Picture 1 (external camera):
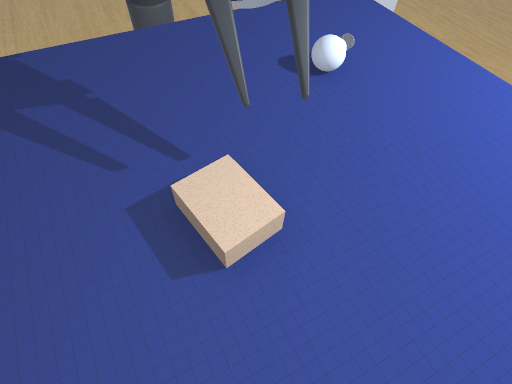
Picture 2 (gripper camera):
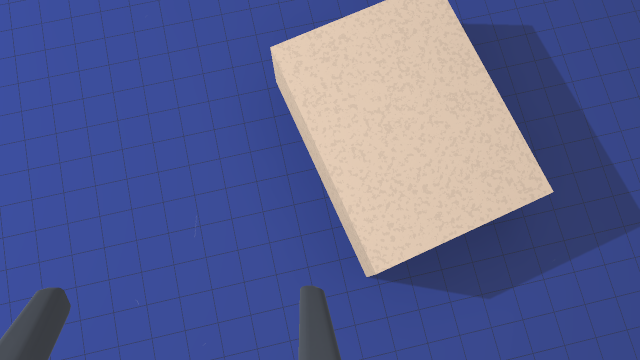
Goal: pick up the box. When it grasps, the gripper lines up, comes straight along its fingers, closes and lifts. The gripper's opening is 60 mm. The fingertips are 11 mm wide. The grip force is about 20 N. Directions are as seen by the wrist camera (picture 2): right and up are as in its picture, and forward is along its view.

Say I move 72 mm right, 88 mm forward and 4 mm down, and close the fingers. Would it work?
No

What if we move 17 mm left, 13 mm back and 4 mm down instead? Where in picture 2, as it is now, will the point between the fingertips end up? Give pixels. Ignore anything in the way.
(97, 327)

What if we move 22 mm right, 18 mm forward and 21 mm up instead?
(274, 213)

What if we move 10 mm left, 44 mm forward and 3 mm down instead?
(187, 277)

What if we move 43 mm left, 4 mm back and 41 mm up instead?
(9, 139)

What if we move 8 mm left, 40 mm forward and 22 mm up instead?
(190, 206)

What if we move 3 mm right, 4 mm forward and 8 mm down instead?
(200, 322)
